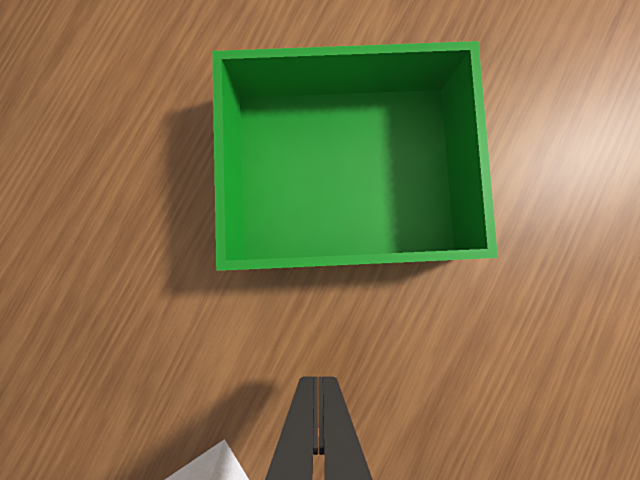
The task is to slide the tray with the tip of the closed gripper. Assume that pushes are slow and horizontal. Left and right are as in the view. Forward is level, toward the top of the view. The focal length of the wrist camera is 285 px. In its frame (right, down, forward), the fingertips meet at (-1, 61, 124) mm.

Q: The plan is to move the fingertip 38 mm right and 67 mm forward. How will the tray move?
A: It slides, and turns counterclockwise by about 10° (seen from above).

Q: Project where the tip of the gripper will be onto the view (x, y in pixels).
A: (402, 225)

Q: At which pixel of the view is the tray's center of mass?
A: (346, 168)
